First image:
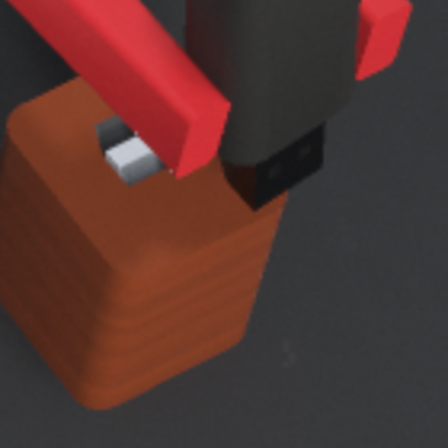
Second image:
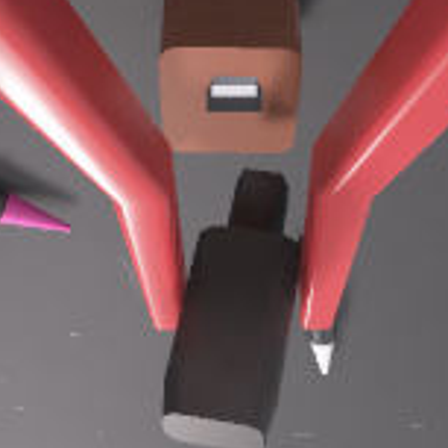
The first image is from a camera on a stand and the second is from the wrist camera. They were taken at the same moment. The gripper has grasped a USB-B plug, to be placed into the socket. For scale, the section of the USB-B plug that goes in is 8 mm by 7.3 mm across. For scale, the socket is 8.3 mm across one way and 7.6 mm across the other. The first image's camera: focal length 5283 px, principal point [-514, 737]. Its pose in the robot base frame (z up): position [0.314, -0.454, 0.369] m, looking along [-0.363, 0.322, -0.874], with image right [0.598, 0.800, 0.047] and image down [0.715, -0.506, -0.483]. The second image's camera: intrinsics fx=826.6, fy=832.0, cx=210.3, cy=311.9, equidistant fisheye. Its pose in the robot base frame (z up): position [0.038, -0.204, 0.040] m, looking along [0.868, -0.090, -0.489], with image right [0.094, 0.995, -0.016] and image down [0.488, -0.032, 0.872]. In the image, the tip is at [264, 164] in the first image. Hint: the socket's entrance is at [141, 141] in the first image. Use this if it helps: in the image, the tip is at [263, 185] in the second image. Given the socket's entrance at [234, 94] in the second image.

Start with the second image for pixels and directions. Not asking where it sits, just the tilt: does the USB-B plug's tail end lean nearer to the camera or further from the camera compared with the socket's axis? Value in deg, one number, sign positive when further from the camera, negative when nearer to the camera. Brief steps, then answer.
If it were straight, the USB-B plug would be seen about 52° from end-on
It's seen about 52° from end-on
Its tail end leans 52 - 52 = 0°
So: 0
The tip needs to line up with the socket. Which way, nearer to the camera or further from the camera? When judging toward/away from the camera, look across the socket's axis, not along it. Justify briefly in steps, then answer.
The second image: tip at [263, 185], socket at [234, 94]
The first image: tip at [264, 164], socket at [141, 141]
Let g be the gap along the axis, d the offset away from the second image's camera, and s the offset to the right in the second image
s ≈ 4.0 mm
In the second image it looks 13.7 mm out along the axis: 0.72 g + 0.7 d - 0.02 s = 13.7
In the first image it looks 0.7 mm out along the axis: 0.6 g - 0.52 d + 0.61 s = 0.7
Solving: g = 7.5 mm, d = 12.0 mm
So: Nearer
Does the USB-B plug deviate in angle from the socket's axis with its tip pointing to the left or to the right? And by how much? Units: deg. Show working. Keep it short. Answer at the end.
Tip at [263, 185]
30 mm back along its center line: [228, 360]
If it were straight, that would be at [267, 364]
The difference has a component of 39.0 px to the left
At about 7.51 px/mm, that's 39.0 / 7.51 = 5.2 mm
Its tail end leans asin(5.2 / 30) = 10° that way, so its tip points to the right
So: 10° right
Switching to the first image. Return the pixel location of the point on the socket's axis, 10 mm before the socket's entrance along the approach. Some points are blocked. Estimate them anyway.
[157, 79]
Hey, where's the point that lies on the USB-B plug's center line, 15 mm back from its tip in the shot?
[268, 82]
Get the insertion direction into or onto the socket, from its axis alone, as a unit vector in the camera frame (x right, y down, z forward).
[-0.05, 0.48, 0.87]
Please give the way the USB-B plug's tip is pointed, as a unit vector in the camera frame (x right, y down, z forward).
[0.11, 0.41, 0.91]
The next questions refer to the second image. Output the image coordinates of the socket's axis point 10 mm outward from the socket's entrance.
[234, 146]
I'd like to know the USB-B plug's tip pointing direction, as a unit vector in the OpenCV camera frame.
[0.19, -0.85, 0.49]
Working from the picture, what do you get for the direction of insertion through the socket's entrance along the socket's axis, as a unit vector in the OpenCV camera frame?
[0.02, -0.87, 0.49]
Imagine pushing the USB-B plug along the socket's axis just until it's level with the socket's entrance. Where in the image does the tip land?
[262, 147]
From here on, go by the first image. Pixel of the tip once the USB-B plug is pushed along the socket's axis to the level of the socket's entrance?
[250, 209]
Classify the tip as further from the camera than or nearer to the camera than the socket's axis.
Nearer
